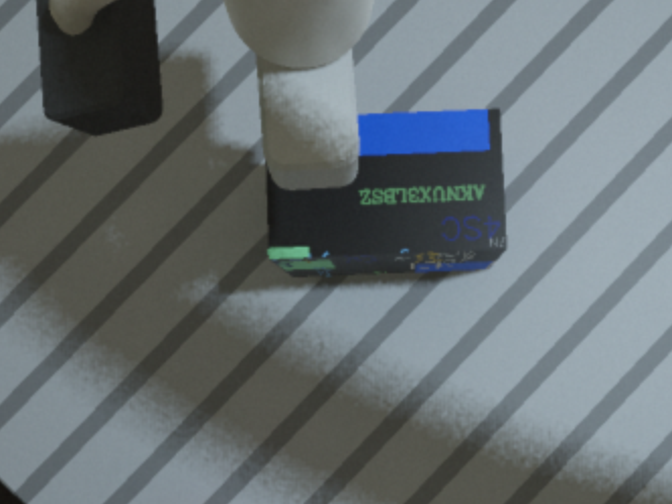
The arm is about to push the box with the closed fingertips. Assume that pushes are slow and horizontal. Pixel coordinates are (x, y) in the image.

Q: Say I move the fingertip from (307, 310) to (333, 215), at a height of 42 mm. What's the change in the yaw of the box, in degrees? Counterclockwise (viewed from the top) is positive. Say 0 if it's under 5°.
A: -22
